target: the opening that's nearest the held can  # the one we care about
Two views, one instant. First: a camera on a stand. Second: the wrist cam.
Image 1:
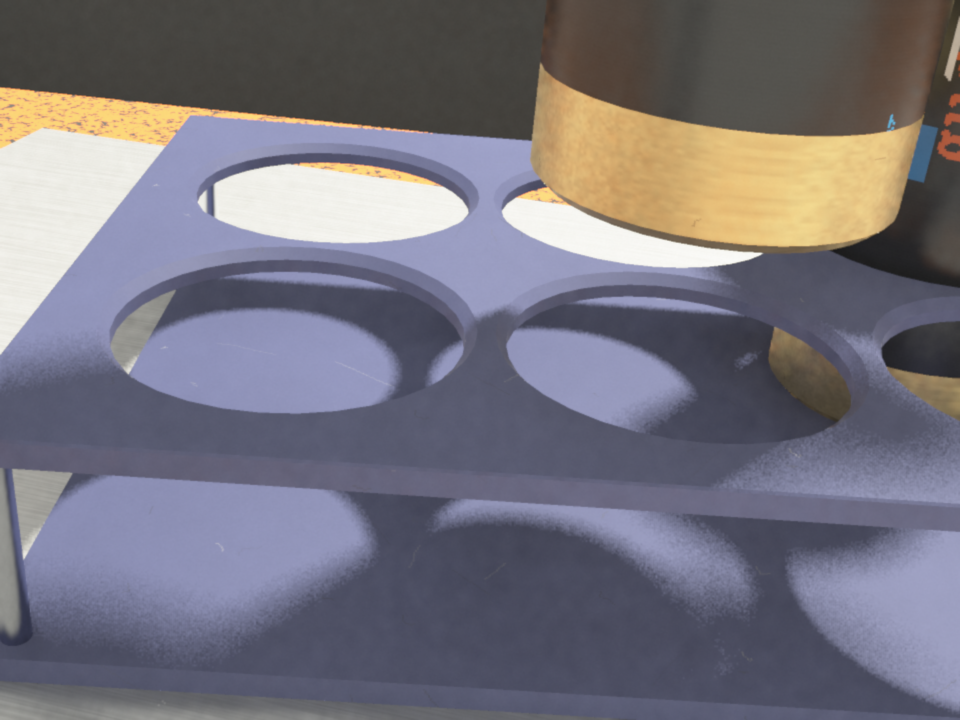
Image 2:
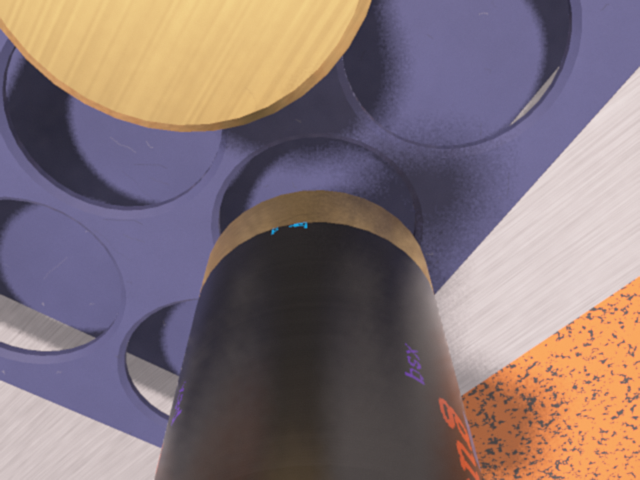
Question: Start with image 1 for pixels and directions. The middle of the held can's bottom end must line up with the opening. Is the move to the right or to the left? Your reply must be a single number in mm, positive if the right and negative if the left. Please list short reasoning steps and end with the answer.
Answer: Leading end at (708, 186), opening at (679, 346)
Gap along the axis ≈ 29.8 mm
Pushed straight in, it lands at (681, 345)
Its miss has a component of 1.2 px to the right
Scale that way ≈ 5.67 px/mm
Offset = 1.2 / 5.67 = 0.2 mm
So: -0.2
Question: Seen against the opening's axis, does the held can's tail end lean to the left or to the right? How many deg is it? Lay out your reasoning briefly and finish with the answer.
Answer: Leading end at (708, 186)
20 mm back along its center line: (730, 67)
If it were straight, that would be at (729, 67)
The difference has a component of 0.9 px to the right
At about 6.37 px/mm, that's 0.9 / 6.37 = 0.1 mm
Its tail end leans asin(0.1 / 20) = 0° that way
So: 0 deg
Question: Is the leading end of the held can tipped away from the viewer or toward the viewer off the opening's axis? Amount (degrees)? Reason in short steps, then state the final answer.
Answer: If it were straight, the held can would be seen about 72° from end-on
It's seen about 72° from end-on
Its tail end leans 72 - 72 = 0°
So: 0 deg
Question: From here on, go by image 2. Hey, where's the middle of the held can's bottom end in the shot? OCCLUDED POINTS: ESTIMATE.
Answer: (316, 285)
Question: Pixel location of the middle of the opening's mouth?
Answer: (317, 232)
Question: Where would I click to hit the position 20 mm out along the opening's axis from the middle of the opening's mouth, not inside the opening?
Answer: (317, 267)
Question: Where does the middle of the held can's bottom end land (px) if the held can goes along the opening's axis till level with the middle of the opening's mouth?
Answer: (316, 231)
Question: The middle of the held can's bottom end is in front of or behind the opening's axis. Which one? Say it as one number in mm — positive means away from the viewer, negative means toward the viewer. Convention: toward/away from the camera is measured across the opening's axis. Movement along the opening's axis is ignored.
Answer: -0.4
